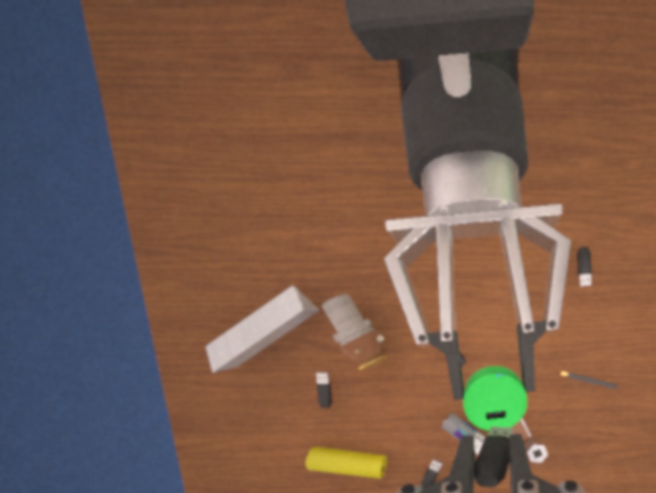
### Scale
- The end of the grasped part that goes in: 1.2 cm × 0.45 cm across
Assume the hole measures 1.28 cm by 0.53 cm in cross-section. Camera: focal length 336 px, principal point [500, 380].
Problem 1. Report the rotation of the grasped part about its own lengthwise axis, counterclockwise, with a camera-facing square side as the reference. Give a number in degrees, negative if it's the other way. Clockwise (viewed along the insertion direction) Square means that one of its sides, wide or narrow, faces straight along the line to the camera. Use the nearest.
16
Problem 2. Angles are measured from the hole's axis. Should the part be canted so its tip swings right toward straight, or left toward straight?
Left
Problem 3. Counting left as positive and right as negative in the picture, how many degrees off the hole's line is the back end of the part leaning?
14°
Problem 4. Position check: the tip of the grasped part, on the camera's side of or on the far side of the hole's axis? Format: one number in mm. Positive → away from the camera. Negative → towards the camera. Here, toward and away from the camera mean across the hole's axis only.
-7.3
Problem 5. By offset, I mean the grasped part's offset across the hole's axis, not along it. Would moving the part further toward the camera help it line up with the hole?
No
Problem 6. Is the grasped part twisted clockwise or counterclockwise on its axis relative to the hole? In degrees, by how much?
clockwise, 4°
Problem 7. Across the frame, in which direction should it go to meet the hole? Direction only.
left
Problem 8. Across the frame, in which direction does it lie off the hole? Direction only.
right
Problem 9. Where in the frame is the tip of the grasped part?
[502, 430]
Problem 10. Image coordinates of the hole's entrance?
[496, 415]
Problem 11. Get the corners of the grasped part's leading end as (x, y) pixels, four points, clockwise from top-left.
[490, 426], [513, 427], [513, 434], [491, 433]
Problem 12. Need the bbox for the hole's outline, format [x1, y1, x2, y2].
[485, 410, 506, 420]
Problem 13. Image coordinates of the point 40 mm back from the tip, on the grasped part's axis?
[486, 480]
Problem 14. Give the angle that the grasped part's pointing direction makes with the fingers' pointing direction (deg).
10°
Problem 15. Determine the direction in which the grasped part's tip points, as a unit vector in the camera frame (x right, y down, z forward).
[0.16, -0.39, 0.90]
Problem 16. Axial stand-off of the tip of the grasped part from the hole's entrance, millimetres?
30.9 mm
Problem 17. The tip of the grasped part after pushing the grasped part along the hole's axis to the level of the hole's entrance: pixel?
[497, 404]
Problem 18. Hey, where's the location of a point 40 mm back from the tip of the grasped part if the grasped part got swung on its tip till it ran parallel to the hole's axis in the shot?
[509, 480]
